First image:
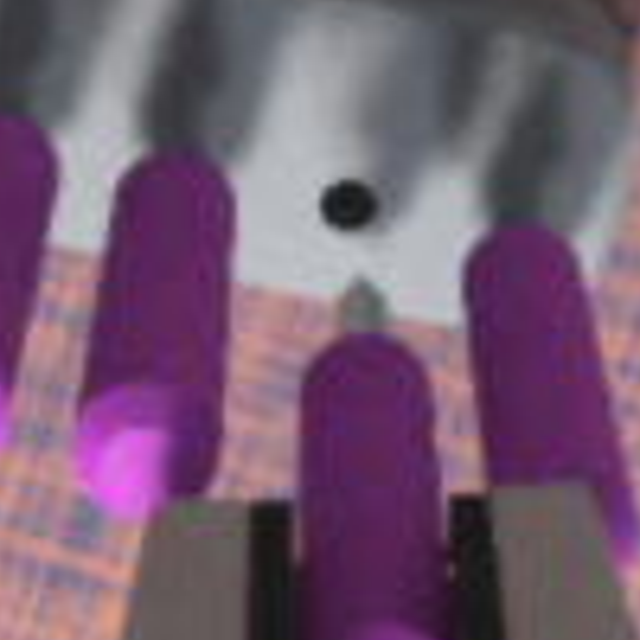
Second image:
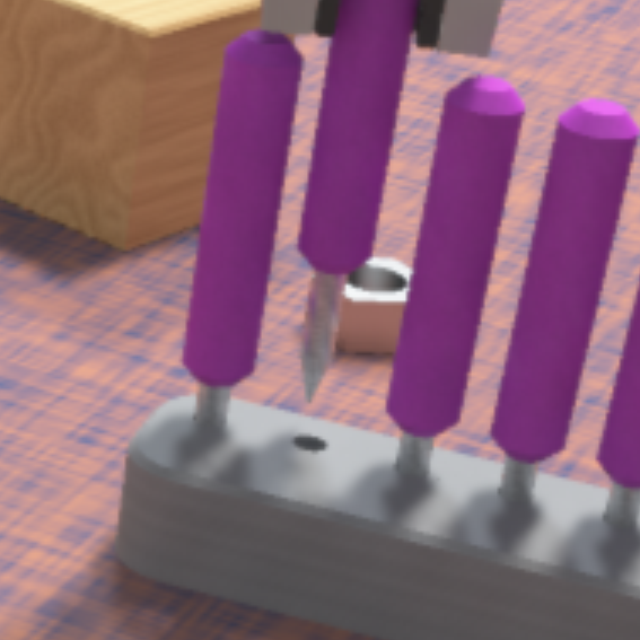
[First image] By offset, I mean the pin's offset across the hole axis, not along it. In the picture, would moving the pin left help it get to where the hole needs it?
Yes

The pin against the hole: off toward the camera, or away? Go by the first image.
away

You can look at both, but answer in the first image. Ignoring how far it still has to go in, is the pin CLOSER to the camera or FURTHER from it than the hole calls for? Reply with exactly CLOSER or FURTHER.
FURTHER

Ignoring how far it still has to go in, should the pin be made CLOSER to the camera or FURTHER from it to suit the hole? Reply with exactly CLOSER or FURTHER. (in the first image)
CLOSER
